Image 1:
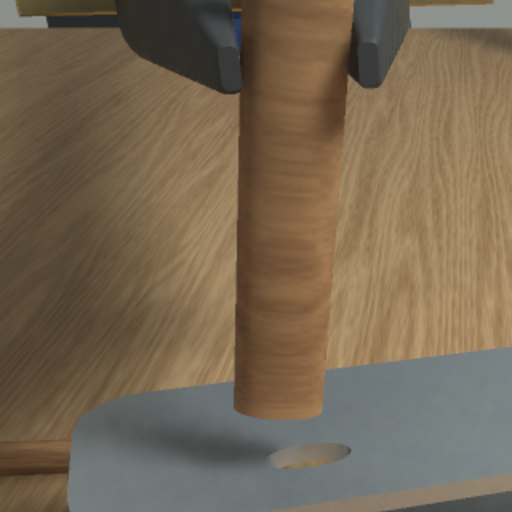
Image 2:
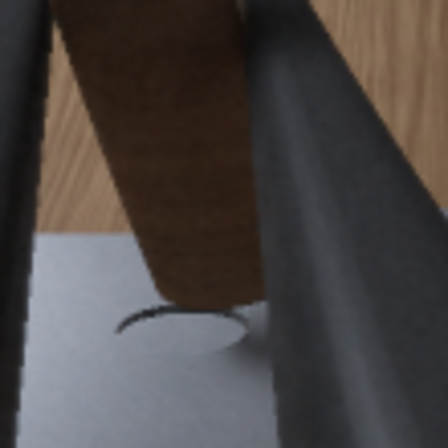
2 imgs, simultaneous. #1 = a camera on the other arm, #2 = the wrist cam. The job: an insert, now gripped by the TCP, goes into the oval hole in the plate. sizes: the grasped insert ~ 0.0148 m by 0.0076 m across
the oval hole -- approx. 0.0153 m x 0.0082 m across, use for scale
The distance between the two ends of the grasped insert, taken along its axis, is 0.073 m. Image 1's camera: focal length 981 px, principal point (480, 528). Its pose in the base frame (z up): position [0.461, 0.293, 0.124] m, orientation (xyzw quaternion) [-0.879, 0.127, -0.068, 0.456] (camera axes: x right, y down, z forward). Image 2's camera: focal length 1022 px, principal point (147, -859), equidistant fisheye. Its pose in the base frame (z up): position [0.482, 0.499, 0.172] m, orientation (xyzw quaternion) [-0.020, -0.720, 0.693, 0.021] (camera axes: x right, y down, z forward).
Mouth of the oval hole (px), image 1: (308, 455)
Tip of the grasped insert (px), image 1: (278, 408)
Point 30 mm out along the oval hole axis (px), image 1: (290, 295)
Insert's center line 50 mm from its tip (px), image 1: (293, 98)
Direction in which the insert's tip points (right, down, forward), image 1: [-0.16, 0.80, 0.57]
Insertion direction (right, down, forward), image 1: [0.00, 0.82, 0.58]
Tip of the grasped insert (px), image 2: (223, 284)
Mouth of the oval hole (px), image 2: (182, 329)
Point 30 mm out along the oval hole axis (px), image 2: (190, 238)
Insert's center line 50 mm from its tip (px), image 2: (157, 56)
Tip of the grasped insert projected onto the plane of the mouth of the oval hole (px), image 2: (218, 314)
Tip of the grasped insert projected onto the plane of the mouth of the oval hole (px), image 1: (285, 464)

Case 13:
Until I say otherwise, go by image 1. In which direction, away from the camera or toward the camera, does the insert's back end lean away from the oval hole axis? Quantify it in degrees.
Toward, 2 degrees

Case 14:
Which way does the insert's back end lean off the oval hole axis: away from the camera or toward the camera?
Toward

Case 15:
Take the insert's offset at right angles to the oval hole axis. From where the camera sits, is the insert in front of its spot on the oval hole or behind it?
in front

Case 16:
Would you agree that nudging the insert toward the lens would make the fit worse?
Yes

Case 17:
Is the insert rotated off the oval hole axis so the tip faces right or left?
Left

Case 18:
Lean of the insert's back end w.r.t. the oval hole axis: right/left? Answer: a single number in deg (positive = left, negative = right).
-9

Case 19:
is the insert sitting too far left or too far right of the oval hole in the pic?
too far left

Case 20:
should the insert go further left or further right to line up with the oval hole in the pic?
further right

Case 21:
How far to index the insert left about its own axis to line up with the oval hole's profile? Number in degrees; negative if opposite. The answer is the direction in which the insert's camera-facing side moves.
-3

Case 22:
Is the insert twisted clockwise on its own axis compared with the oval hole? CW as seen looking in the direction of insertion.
Yes
